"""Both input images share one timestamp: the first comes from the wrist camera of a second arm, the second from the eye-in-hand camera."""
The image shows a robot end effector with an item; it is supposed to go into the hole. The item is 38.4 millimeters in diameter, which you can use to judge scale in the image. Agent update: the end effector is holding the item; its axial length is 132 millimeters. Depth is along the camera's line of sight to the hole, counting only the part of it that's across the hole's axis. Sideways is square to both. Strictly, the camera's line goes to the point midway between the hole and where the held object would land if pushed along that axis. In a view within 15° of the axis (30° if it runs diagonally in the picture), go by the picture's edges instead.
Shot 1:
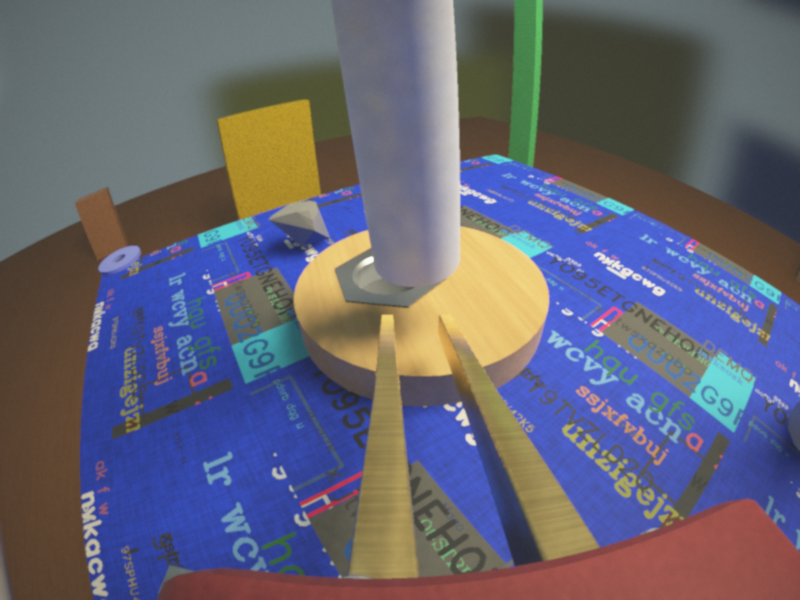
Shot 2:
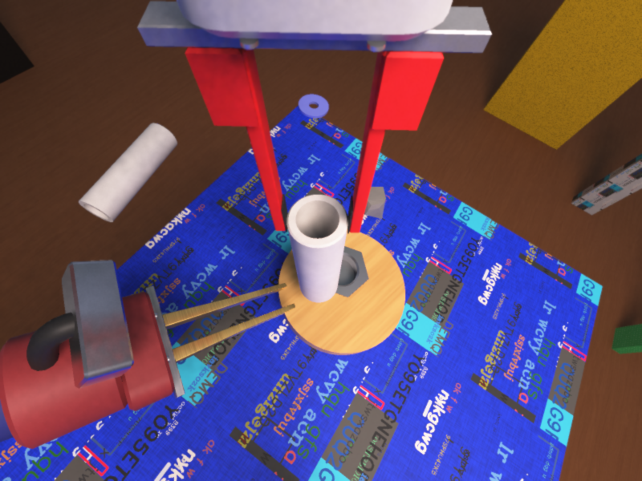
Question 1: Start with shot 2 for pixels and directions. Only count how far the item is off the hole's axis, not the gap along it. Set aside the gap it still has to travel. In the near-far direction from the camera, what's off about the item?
It's too near the camera.
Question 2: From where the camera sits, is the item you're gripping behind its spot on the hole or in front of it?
In front
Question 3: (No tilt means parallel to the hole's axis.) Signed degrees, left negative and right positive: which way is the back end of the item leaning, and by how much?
-7°
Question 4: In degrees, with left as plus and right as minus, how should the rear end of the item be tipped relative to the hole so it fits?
-7°
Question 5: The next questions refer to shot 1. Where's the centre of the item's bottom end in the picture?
[416, 258]
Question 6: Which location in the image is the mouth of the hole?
[388, 272]
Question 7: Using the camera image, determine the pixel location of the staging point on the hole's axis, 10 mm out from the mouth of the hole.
[387, 257]
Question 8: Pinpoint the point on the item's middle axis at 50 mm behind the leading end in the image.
[407, 152]
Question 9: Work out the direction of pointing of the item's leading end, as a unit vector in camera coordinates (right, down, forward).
[0.09, 0.72, 0.69]
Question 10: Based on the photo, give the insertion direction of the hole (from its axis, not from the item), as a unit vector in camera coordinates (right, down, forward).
[0.04, 0.79, 0.61]
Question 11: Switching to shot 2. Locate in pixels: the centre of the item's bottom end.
[318, 283]
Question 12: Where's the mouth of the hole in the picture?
[341, 268]
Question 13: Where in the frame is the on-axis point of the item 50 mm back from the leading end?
[318, 266]
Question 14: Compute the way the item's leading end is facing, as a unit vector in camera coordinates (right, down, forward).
[0.00, 0.43, 0.90]
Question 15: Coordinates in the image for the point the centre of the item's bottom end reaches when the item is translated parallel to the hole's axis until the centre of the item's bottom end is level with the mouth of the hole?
[315, 292]
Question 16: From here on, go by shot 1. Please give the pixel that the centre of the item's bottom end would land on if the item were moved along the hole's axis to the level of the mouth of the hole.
[417, 314]
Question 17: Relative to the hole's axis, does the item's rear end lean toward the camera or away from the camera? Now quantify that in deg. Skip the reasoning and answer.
toward, 6°
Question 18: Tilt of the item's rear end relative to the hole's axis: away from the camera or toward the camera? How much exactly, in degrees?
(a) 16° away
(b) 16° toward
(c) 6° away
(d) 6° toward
d
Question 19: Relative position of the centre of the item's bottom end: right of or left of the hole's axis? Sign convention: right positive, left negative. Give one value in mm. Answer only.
14.2
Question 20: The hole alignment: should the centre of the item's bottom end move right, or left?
left
